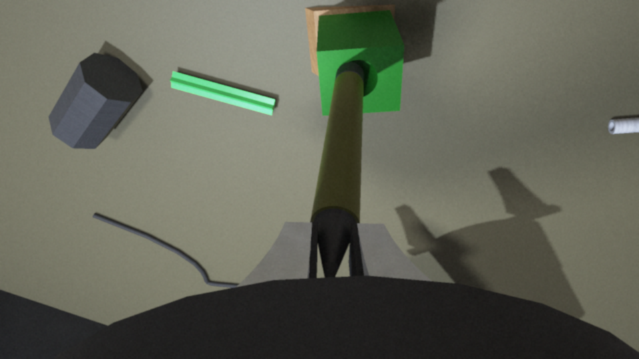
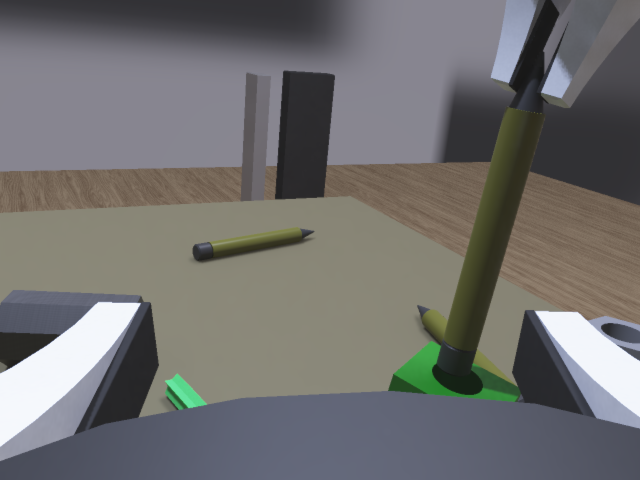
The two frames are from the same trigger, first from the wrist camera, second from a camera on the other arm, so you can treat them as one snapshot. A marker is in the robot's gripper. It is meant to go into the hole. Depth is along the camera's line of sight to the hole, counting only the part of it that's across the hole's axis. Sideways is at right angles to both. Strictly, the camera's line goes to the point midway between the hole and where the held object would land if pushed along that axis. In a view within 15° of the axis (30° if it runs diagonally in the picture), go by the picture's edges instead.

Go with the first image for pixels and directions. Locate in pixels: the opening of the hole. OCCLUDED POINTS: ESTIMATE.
[357, 79]
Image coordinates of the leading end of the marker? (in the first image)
[349, 74]
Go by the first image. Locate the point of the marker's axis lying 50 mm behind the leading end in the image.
[344, 130]
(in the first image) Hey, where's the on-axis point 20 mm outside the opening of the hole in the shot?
[359, 100]
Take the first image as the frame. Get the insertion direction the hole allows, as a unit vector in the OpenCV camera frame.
[0.01, -0.66, 0.75]
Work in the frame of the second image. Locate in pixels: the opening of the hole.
[457, 377]
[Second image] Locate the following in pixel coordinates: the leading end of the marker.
[452, 368]
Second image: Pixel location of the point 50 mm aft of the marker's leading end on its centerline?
[487, 245]
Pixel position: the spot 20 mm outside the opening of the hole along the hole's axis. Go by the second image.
[474, 333]
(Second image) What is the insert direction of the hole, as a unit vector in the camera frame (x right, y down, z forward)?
[-0.21, 0.89, 0.40]
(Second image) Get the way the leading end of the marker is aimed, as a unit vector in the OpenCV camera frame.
[-0.17, 0.93, 0.32]
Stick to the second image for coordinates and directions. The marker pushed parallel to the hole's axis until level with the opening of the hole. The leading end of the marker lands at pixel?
[452, 370]
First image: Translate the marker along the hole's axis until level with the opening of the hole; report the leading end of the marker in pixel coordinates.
[349, 74]
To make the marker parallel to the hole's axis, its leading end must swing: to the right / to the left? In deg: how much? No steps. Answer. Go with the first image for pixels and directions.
Left, 4.4°
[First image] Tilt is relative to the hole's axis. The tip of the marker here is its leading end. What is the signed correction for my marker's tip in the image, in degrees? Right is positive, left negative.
-4.4°
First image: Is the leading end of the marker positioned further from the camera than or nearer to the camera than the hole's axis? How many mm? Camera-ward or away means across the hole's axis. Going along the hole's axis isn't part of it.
Nearer, 3.2 mm
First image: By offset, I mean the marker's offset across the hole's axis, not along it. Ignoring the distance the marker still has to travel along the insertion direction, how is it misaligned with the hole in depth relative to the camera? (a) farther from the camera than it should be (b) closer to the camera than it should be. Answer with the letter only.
b
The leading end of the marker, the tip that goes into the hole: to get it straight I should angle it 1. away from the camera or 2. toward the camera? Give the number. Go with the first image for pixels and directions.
2
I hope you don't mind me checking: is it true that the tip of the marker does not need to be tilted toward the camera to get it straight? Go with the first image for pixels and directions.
No
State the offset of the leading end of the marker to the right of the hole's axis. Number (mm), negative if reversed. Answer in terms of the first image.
-3.1
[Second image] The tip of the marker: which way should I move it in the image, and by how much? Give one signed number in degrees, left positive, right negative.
3.9°
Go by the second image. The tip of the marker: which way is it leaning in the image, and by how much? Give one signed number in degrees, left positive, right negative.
-3.9°
